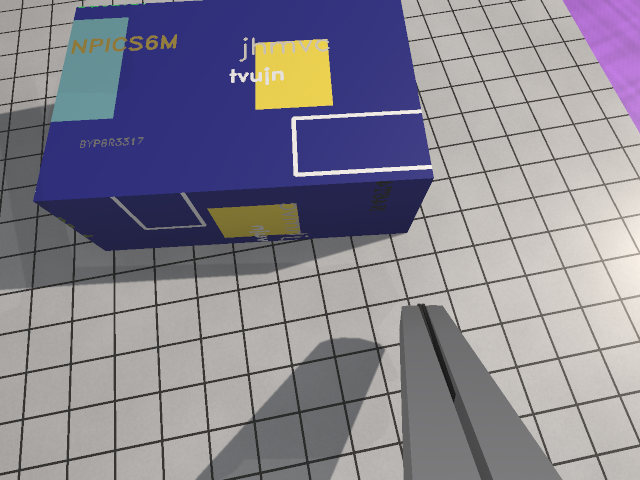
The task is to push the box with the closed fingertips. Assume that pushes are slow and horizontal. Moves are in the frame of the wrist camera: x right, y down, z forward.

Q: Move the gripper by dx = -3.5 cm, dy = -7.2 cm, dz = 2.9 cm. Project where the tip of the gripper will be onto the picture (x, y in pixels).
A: [307, 110]

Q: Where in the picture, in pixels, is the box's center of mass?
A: [248, 124]

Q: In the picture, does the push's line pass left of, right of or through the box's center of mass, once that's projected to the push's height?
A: Right of it

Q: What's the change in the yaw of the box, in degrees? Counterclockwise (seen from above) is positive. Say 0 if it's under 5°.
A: 29
